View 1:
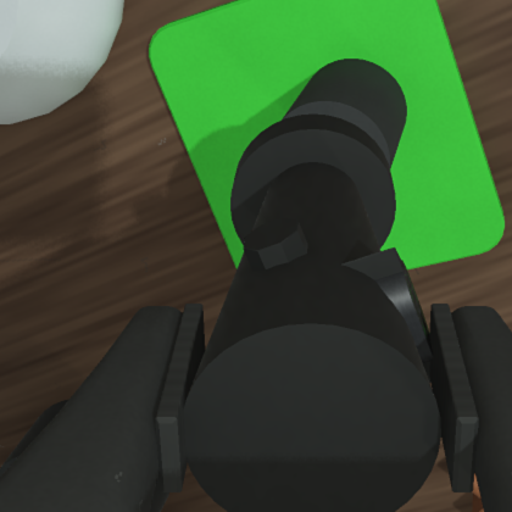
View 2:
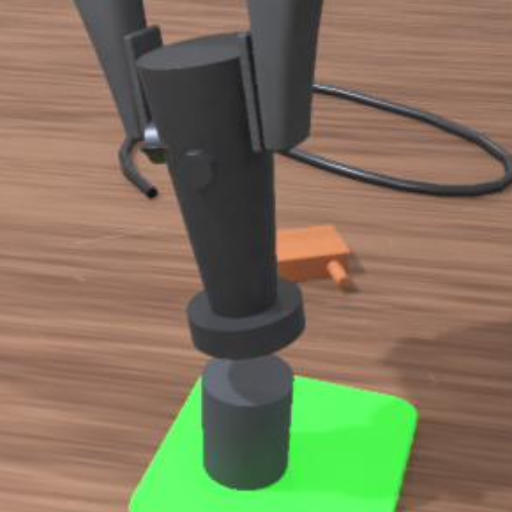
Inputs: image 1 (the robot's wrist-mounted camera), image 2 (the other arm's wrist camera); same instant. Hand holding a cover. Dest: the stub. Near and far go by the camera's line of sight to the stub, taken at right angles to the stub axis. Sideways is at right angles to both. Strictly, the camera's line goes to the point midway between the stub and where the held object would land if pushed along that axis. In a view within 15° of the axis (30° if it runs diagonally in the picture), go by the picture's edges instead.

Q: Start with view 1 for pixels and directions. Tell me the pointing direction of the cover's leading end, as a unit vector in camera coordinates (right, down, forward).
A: [0.00, -0.36, 0.93]

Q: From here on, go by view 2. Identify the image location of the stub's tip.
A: [247, 376]

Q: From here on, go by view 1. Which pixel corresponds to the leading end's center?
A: [313, 188]

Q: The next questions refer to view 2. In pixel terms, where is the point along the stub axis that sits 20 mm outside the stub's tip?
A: [249, 315]

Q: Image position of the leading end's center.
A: [248, 330]

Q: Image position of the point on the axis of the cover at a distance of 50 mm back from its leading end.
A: [217, 142]

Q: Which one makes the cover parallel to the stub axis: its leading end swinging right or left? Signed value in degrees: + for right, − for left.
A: -10

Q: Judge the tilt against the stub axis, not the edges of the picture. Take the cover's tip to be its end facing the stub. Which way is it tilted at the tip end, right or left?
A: right

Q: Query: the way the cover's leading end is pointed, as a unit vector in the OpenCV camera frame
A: [0.17, 0.83, 0.52]

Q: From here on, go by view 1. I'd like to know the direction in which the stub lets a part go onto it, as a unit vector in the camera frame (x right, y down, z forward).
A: [0.20, -0.36, 0.91]

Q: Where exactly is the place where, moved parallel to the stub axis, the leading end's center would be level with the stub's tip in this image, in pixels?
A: [328, 157]

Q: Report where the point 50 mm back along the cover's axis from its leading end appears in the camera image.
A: [312, 335]

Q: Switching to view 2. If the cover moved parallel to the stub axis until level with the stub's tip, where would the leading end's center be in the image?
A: [246, 377]

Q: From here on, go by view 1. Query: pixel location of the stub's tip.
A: [328, 159]

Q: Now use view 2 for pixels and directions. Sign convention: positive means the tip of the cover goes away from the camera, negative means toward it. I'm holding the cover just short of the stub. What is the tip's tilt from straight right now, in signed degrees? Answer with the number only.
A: -6

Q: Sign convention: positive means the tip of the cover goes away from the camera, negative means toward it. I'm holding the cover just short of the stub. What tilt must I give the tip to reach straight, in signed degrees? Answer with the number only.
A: 6

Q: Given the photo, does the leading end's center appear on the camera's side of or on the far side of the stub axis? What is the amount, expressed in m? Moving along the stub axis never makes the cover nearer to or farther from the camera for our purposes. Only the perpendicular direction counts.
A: camera's side, 0.0004 m

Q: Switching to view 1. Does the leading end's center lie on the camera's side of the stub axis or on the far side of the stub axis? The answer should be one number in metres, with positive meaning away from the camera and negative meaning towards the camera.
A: -0.0004
